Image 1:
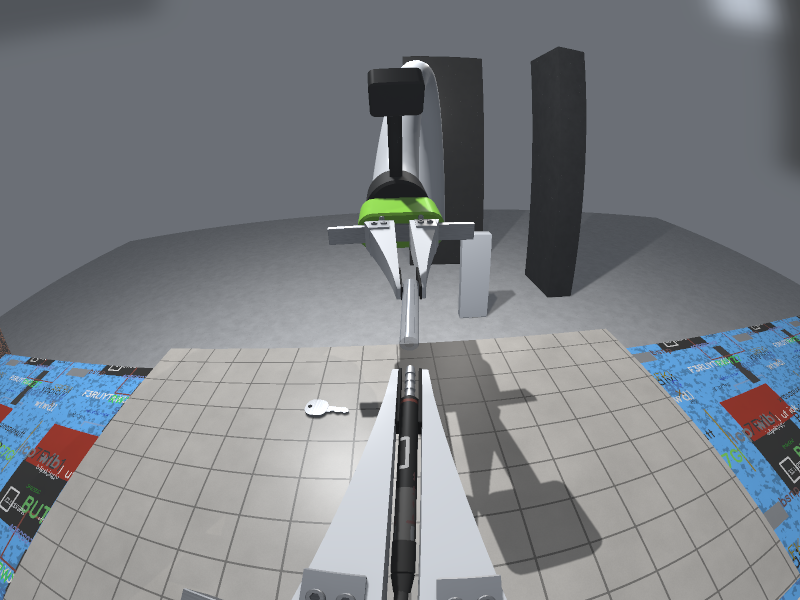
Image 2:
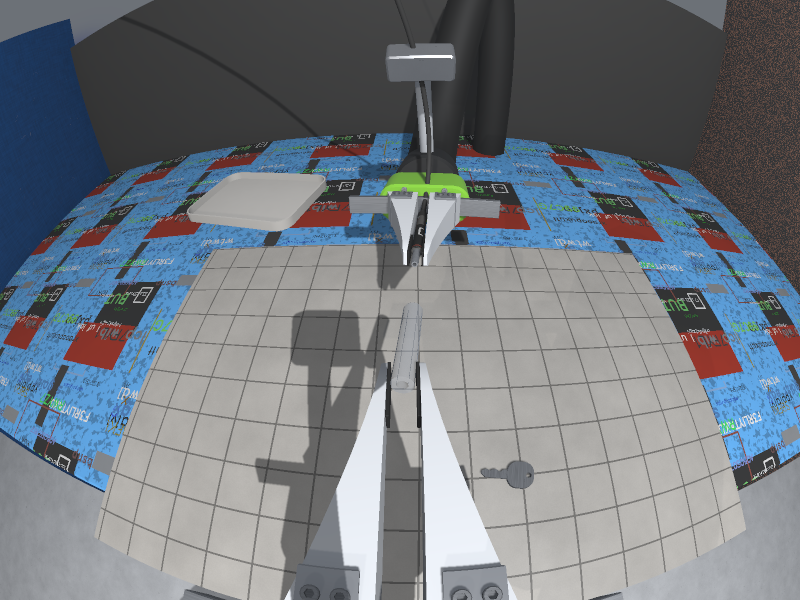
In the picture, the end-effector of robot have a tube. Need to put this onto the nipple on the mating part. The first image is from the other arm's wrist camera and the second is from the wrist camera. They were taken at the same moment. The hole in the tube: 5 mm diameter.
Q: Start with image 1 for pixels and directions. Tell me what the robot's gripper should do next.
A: Move the tube 1.0 mm right and 12.6 mm closer to the camera. Then push it straight on.
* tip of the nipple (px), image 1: [410, 368]
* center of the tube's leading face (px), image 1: [409, 344]
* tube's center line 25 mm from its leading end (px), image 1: [410, 313]
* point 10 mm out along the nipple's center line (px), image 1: [411, 351]
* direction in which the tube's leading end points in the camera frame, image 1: [-0.04, 0.61, -0.79]
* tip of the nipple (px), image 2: [414, 264]
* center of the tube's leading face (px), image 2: [413, 310]
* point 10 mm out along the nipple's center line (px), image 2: [413, 273]
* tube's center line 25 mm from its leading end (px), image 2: [408, 341]
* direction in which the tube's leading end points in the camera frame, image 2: [0.11, -0.55, 0.83]
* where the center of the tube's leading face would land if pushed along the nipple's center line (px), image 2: [416, 283]
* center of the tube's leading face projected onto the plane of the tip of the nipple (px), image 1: [407, 385]

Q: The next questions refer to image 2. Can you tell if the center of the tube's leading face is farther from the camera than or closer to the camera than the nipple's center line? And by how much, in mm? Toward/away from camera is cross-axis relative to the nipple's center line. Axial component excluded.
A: 12.3 mm farther

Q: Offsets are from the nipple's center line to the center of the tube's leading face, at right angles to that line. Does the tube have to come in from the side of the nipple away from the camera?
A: Yes
